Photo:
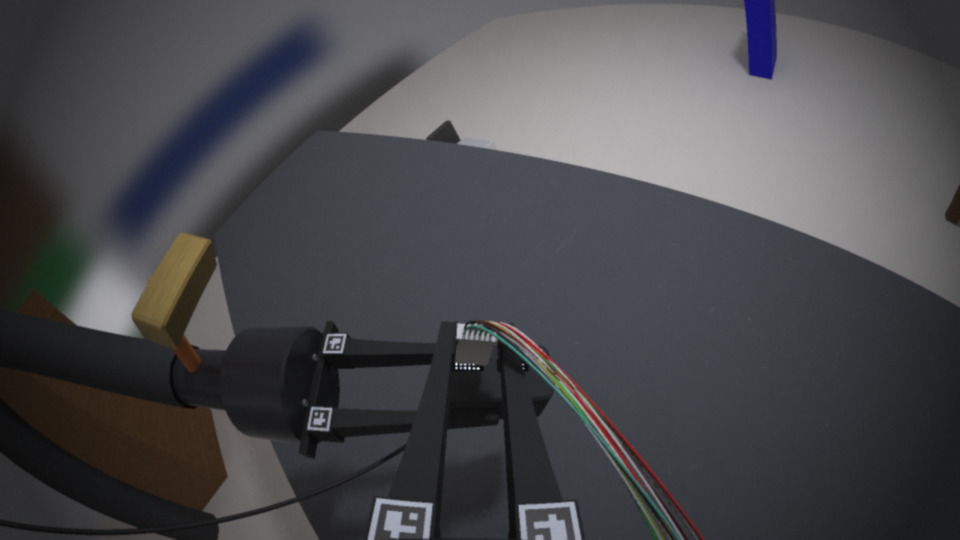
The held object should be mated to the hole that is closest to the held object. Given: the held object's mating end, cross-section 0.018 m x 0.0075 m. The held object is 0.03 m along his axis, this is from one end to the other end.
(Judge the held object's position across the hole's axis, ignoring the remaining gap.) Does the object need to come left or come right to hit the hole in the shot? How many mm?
Left, 1 mm
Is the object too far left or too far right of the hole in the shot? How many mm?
Right, 1 mm
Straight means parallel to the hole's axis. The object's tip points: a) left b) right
a
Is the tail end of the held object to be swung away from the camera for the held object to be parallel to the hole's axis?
yes
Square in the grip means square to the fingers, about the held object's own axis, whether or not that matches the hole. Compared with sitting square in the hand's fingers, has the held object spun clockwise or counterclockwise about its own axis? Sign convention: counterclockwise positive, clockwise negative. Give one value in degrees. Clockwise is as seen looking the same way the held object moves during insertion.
0
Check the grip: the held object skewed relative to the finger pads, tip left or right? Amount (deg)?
left, 6°
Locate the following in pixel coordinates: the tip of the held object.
(470,358)
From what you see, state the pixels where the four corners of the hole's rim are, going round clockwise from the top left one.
(451,358), (483,359), (484,371), (451,371)
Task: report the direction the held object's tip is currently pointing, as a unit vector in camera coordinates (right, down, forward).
[-0.13, 0.61, 0.78]
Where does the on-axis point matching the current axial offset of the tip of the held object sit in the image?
(468,354)
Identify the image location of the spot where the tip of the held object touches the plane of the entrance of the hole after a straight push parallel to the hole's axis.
(469,368)
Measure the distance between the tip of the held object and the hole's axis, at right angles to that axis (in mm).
2 mm
